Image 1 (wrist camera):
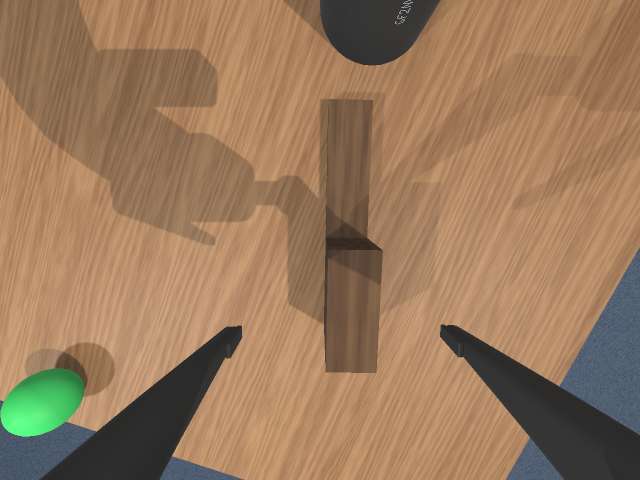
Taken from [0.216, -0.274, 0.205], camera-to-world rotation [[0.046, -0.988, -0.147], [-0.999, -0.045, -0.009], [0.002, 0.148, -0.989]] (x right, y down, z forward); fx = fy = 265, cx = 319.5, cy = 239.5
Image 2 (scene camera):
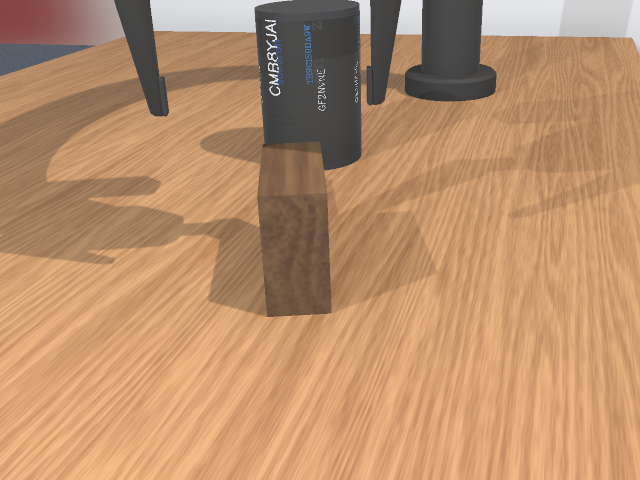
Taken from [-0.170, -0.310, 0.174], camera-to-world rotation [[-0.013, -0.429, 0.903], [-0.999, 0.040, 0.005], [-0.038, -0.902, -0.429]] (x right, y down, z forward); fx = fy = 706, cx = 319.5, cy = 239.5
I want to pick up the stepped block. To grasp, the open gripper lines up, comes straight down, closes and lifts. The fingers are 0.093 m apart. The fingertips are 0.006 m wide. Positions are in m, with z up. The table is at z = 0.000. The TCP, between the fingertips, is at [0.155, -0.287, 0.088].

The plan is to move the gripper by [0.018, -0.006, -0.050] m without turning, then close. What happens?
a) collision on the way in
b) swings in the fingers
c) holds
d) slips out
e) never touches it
c
